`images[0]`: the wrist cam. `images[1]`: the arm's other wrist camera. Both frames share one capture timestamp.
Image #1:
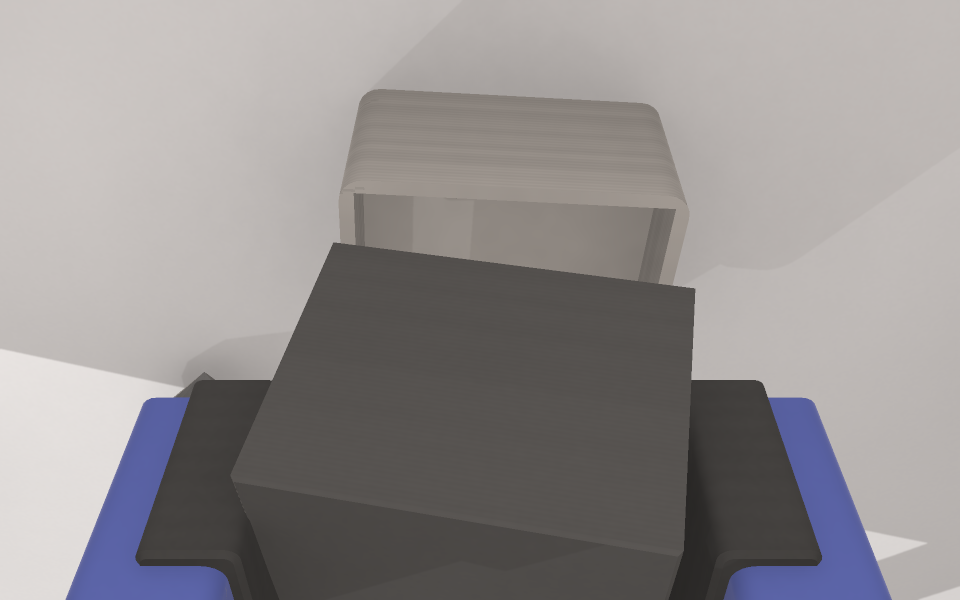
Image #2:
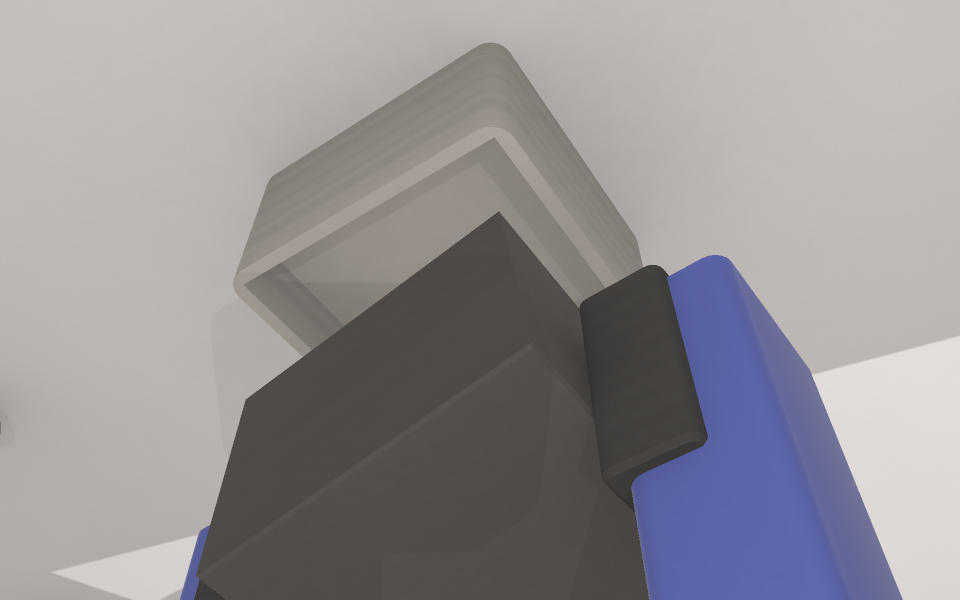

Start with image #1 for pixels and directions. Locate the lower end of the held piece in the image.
(507, 376)

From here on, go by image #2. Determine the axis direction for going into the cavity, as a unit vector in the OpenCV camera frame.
[0.00, -0.63, 0.78]

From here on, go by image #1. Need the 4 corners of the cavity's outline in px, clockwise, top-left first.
(353, 193), (676, 209), (624, 426), (361, 416)

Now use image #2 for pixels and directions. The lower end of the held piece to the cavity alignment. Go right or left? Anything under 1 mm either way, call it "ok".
left

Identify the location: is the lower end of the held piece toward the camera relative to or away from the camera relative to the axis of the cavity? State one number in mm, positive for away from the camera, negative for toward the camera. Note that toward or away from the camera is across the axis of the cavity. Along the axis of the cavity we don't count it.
3.1

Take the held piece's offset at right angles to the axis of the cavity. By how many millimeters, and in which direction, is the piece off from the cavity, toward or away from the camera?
3.1 mm away from the camera

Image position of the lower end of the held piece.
(468, 412)

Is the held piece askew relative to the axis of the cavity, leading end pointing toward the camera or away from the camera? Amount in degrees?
away, 12°

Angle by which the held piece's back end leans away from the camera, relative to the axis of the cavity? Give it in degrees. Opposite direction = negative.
-12

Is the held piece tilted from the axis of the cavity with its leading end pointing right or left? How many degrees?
left, 4°

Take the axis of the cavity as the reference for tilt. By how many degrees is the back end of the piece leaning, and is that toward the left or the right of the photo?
4°, toward the right.

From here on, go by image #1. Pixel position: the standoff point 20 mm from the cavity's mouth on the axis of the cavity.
(507, 442)

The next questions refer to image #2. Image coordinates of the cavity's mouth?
(452, 317)

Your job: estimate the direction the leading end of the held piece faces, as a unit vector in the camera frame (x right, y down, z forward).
[-0.07, -0.45, 0.89]

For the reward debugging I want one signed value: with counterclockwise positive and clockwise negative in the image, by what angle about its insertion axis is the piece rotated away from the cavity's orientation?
3°

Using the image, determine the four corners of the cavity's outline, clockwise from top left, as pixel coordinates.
(243, 284), (494, 137), (649, 347), (420, 452)

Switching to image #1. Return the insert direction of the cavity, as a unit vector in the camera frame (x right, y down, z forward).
[0.00, -0.64, 0.77]

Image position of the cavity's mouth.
(503, 322)

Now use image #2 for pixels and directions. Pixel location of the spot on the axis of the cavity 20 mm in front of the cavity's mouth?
(446, 435)

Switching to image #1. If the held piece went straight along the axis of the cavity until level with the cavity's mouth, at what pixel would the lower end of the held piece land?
(505, 299)

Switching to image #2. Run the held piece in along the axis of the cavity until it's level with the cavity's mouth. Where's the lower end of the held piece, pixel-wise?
(469, 336)

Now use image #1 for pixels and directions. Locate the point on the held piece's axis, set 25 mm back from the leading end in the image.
(462, 582)

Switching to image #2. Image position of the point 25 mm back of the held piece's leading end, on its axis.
(485, 565)

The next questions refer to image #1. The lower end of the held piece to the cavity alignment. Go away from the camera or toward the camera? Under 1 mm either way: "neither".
away

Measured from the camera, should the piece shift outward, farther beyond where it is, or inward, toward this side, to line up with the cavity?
Outward

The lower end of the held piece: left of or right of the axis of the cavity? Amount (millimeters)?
right, 0.3 mm

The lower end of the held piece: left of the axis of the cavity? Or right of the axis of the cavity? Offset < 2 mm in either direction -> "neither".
neither
